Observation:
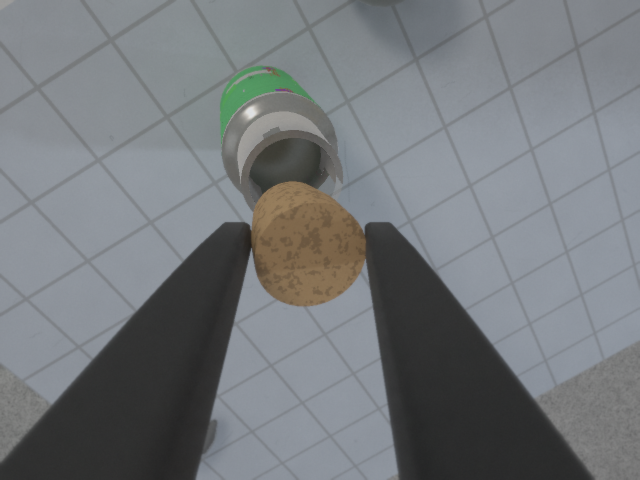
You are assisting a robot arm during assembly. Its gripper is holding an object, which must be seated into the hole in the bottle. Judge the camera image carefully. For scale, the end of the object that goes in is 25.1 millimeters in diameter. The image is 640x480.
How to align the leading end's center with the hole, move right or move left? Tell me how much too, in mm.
4.3 mm right
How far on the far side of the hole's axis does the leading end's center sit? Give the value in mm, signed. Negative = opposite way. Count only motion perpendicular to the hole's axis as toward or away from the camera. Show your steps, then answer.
Leading end at (290,217), hole at (293,181)
Gap along the axis ≈ 14.7 mm
Pushed straight in, it lands at (283,198)
Its miss has a component of 12.9 px away from the camera
Scale that way ≈ 3.15 px/mm
Offset = 12.9 / 3.15 = 4.1 mm
=> 4.1
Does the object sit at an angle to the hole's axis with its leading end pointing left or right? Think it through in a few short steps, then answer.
Leading end at (290,217)
20 mm back along its center line: (307,248)
If it were straight, that would be at (301,251)
The difference has a component of 6.2 px right
At about 4.21 px/mm, that's 6.2 / 4.21 = 1.5 mm
Its tail end leans asin(1.5 / 20) = 4° that way, so its leading end points left
=> Left
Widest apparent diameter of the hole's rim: 88 px
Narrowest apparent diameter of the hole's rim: 82 px
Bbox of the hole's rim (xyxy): [248, 137, 335, 221]
